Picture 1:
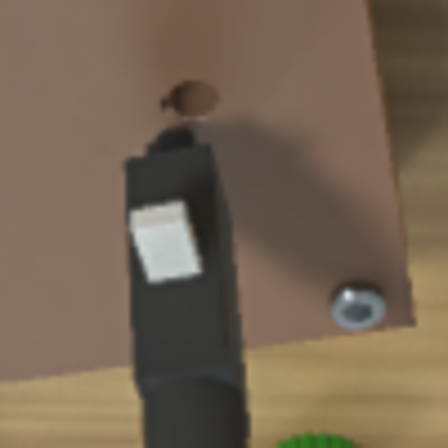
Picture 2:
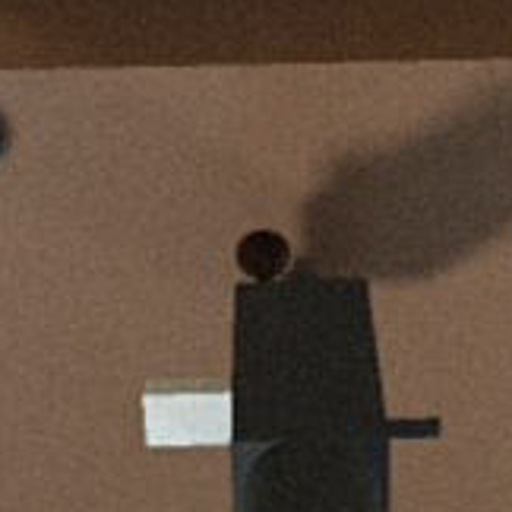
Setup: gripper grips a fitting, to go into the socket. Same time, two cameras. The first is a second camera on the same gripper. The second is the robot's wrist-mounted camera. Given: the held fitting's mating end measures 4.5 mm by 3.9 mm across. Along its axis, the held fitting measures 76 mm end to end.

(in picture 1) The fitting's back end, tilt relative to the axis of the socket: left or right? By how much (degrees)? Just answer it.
2.1 degrees right
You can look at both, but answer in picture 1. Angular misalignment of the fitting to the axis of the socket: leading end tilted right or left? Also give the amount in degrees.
2.1 degrees left
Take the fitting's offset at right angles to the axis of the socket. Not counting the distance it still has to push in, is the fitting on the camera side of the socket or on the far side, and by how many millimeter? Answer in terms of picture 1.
On the far side, 3 mm.
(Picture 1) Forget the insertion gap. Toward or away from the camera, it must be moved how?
Toward the camera
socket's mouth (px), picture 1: (193, 100)
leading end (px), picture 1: (175, 141)
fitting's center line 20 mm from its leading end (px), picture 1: (187, 318)
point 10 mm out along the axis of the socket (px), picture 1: (195, 183)
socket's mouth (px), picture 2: (264, 255)
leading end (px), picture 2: (300, 289)
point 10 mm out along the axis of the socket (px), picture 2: (261, 316)
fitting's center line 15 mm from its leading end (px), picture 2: (305, 382)
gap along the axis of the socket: 2 mm
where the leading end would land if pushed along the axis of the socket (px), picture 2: (300, 279)
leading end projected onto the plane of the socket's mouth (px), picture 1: (175, 127)
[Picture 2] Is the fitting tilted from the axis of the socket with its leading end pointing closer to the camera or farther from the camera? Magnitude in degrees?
2.0 degrees farther
